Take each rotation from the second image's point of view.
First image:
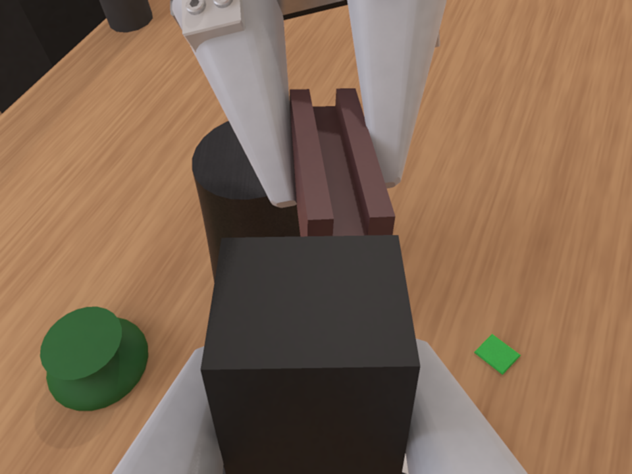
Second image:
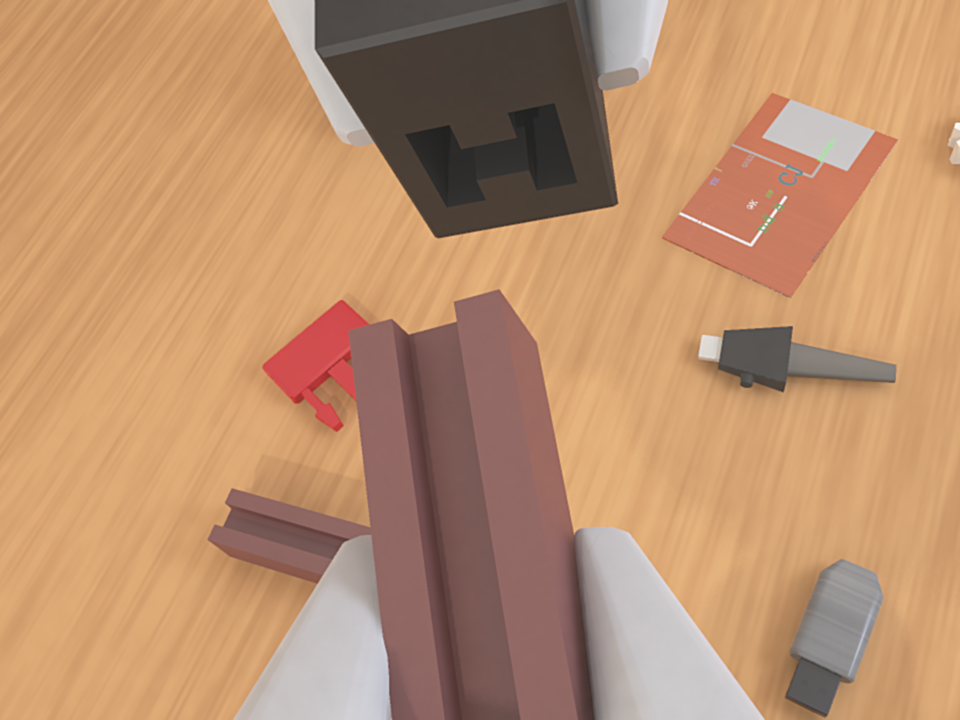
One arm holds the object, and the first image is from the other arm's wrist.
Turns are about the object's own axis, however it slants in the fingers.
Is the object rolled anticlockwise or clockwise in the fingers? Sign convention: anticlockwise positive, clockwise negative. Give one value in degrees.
16.0
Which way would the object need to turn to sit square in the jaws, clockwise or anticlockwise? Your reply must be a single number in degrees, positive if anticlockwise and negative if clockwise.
-16.0
